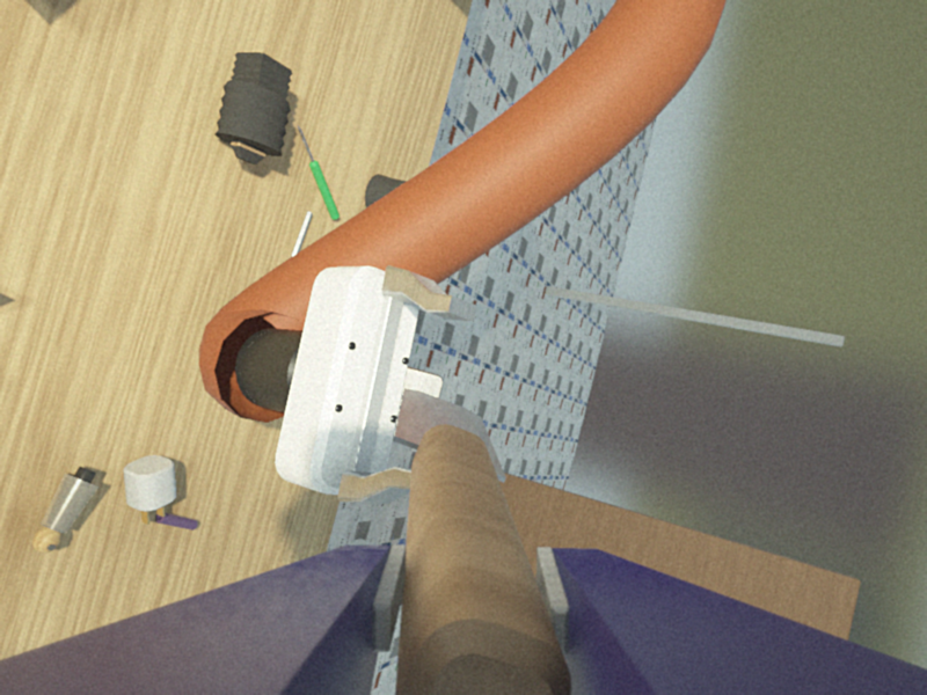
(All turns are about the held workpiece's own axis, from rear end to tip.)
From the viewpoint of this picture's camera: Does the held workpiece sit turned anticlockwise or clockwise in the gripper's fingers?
clockwise
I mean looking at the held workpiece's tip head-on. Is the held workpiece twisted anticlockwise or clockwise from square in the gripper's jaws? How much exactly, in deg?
21° anticlockwise
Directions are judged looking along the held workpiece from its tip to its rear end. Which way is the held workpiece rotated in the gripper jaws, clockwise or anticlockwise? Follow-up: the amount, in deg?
21° anticlockwise
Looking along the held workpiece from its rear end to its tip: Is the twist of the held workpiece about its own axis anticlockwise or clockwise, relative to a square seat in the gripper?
clockwise
